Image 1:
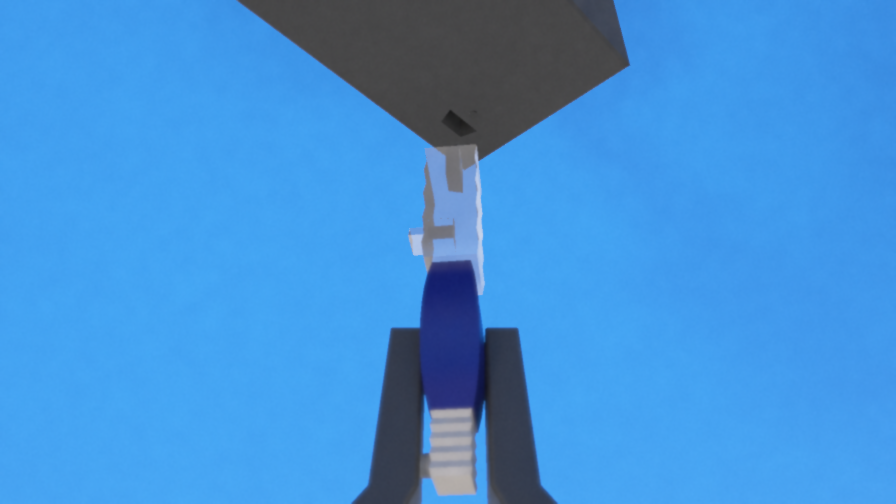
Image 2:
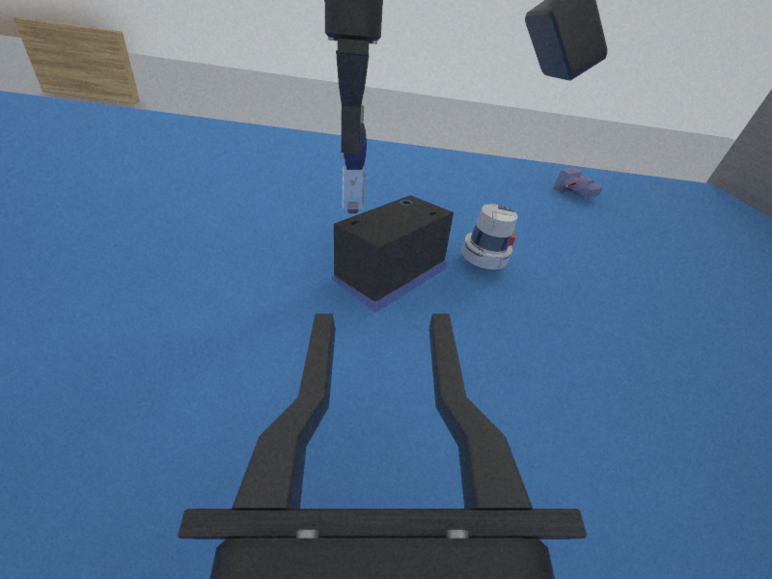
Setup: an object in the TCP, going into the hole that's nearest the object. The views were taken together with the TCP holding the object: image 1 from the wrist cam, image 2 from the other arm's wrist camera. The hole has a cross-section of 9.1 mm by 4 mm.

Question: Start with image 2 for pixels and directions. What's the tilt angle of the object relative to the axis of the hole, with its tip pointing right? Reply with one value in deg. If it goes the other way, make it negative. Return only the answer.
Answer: 0
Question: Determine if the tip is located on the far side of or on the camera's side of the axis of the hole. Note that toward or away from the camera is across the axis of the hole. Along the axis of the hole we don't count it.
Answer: far side
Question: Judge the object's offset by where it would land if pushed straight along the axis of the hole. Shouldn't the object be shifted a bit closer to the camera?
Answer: Yes
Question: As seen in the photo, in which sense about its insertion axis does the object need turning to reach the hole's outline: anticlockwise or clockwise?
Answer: anticlockwise
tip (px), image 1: (454, 153)
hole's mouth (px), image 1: (457, 125)
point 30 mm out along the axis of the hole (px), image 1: (460, 230)
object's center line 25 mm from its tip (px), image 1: (454, 242)
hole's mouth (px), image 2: (354, 222)
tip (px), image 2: (352, 213)
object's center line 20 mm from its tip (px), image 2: (353, 186)
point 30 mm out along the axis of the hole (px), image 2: (355, 183)
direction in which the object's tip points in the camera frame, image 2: [-0.07, 0.84, 0.54]
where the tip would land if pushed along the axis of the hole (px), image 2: (352, 221)
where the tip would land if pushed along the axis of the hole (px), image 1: (453, 130)
